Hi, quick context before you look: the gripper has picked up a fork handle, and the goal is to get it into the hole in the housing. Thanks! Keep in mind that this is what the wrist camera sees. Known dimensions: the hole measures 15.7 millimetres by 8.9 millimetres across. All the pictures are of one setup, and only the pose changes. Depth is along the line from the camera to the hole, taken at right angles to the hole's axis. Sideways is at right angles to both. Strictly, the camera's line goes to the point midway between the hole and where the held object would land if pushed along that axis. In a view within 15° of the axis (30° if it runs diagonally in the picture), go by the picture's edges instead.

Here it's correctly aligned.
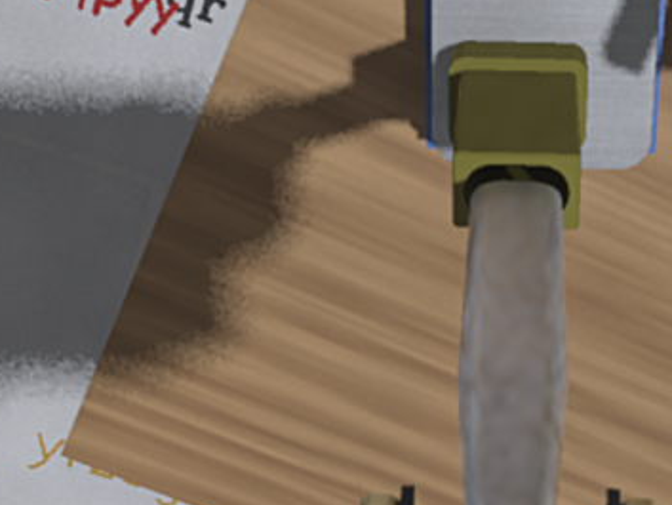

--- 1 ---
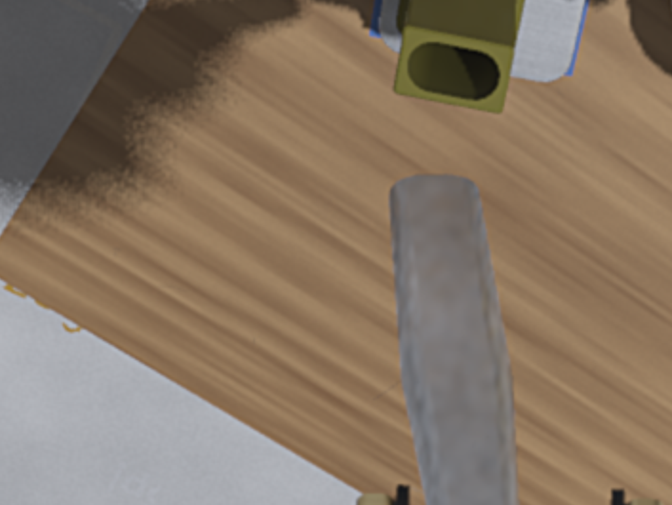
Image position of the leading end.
(432, 186)

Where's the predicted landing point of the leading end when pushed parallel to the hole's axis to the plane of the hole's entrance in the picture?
(445, 84)

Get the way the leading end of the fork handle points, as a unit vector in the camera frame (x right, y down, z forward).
[-0.11, -0.52, 0.85]

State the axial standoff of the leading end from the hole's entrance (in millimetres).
43.3 mm

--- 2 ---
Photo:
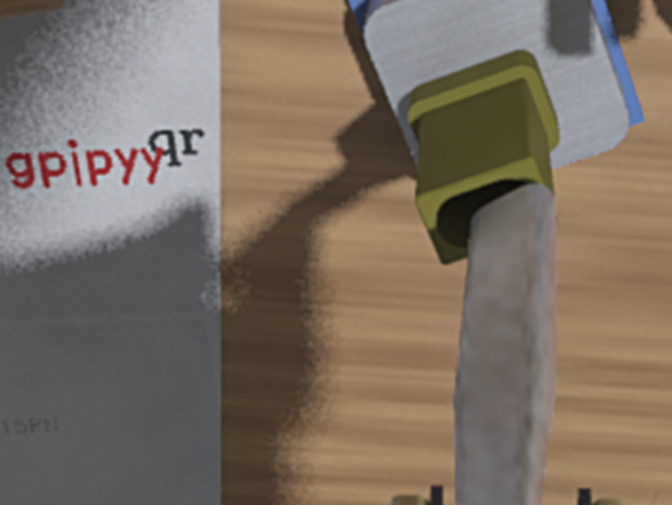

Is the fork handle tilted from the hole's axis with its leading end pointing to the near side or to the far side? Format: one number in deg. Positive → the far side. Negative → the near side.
1

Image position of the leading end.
(514, 204)

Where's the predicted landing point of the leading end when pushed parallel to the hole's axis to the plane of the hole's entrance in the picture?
(514, 200)

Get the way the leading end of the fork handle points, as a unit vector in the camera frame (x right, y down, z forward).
[0.00, -0.49, 0.87]

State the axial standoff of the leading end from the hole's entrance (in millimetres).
1.6 mm

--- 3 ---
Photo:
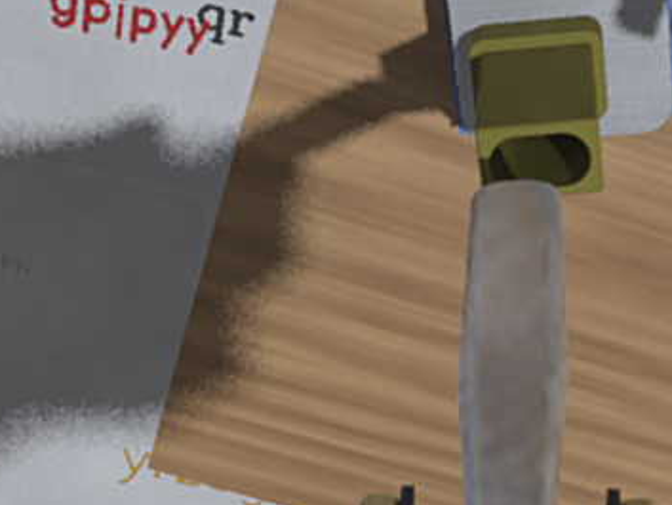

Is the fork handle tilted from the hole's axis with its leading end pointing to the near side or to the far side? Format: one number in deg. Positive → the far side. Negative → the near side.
0

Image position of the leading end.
(516, 192)

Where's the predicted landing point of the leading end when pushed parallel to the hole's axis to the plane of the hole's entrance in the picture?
(517, 162)

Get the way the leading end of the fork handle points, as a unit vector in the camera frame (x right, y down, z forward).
[-0.01, -0.51, 0.86]

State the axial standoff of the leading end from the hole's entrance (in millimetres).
11.6 mm

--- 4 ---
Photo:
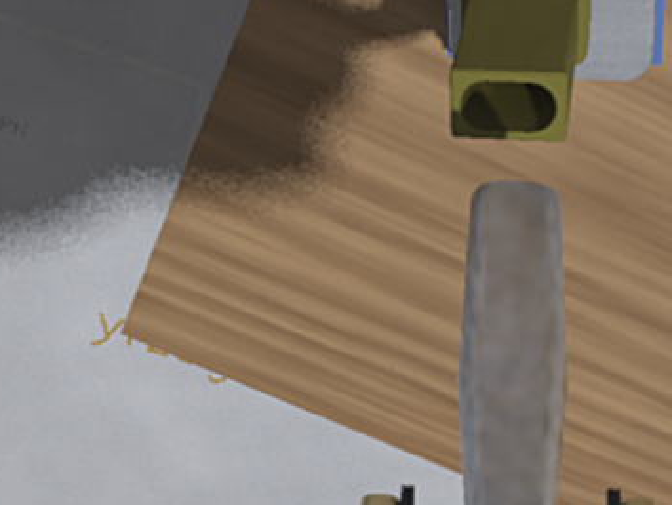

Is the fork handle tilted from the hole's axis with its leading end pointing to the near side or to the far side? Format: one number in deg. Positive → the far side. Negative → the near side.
5

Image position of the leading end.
(516, 192)

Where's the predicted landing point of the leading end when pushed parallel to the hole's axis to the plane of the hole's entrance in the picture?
(530, 109)

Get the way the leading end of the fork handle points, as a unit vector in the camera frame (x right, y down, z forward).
[-0.01, -0.51, 0.86]

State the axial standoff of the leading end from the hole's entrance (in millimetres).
28.8 mm

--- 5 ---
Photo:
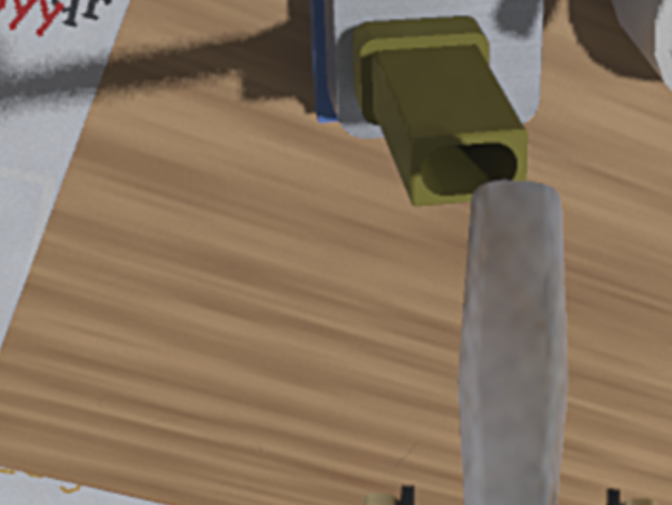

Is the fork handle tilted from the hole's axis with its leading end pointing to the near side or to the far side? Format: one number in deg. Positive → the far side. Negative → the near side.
9

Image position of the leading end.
(516, 192)

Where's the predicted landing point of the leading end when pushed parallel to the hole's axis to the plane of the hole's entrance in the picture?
(485, 133)

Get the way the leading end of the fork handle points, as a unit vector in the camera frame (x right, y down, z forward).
[-0.01, -0.51, 0.86]

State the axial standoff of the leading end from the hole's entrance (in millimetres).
21.0 mm

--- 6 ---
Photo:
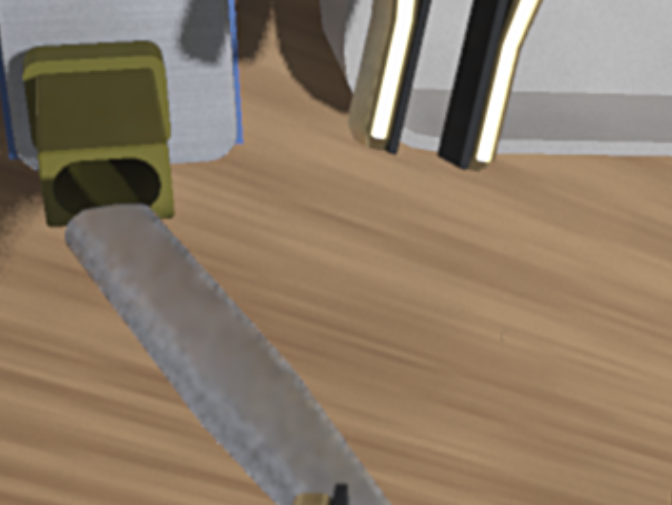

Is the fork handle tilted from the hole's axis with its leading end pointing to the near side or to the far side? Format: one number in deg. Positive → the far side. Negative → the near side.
-1

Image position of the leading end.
(103, 219)

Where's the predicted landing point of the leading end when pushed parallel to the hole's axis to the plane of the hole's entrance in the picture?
(99, 178)

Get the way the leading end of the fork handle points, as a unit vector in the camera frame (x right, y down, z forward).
[-0.49, -0.45, 0.74]

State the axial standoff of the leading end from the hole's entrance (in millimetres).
15.5 mm

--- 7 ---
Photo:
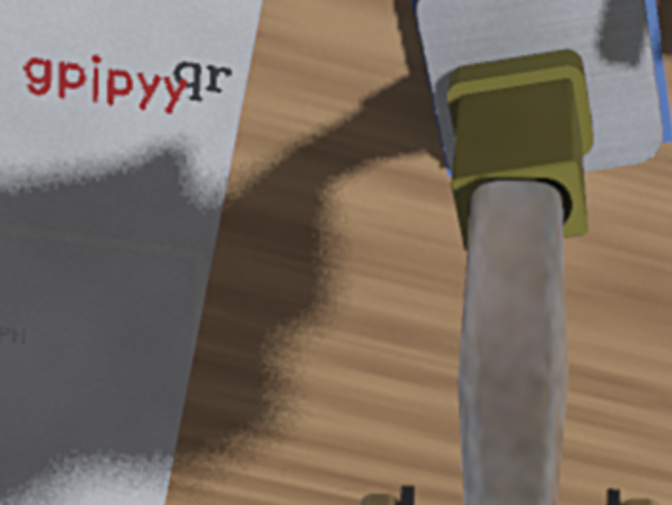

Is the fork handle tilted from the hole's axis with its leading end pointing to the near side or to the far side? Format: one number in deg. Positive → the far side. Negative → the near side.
0

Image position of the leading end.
(516, 192)

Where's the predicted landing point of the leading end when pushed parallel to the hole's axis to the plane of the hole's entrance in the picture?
(516, 192)

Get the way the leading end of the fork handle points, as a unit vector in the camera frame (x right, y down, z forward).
[-0.01, -0.51, 0.86]

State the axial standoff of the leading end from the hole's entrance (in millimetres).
0.1 mm
